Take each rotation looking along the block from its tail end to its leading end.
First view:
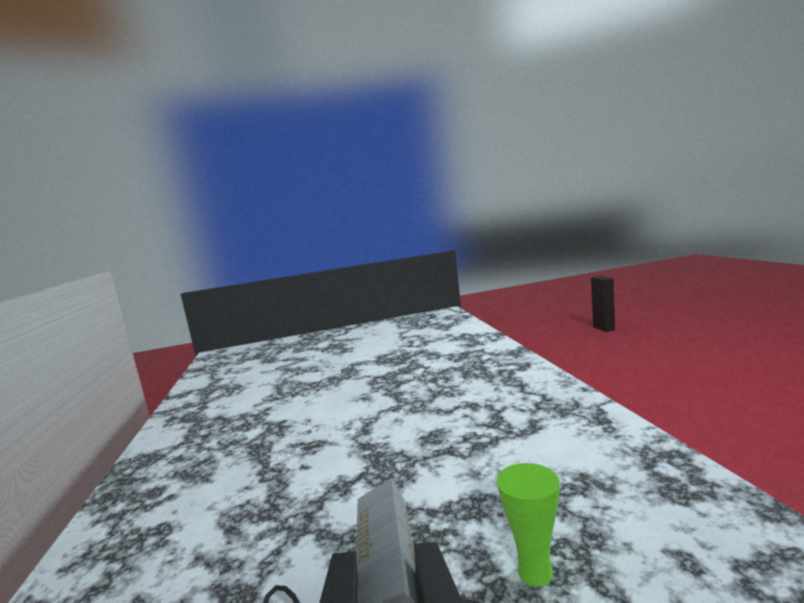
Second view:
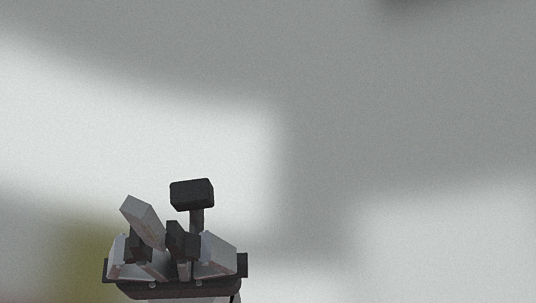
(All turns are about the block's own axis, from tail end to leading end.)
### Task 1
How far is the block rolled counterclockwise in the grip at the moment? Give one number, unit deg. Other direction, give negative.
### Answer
27
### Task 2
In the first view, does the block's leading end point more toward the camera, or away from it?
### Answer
Away
